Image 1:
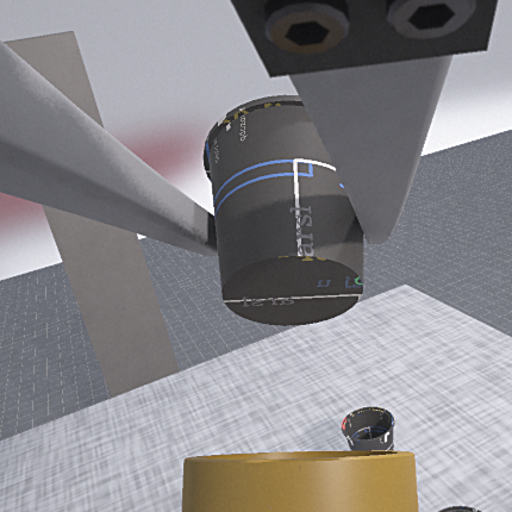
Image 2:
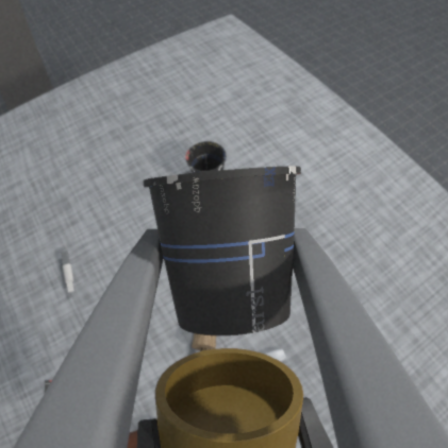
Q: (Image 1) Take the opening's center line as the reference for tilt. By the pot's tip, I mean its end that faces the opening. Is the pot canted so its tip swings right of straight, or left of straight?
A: Right
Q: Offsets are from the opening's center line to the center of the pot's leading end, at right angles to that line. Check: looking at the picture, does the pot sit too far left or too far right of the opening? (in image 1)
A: Too far left
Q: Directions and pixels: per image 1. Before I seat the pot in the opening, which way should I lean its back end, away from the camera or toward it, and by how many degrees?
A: Toward the camera, by 16 degrees.
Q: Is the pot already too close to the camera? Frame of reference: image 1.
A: Yes
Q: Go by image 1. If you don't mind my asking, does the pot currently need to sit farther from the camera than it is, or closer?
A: farther
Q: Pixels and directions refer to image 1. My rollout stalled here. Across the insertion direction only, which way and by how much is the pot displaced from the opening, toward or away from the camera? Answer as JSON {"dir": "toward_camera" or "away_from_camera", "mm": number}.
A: {"dir": "toward_camera", "mm": 9.2}
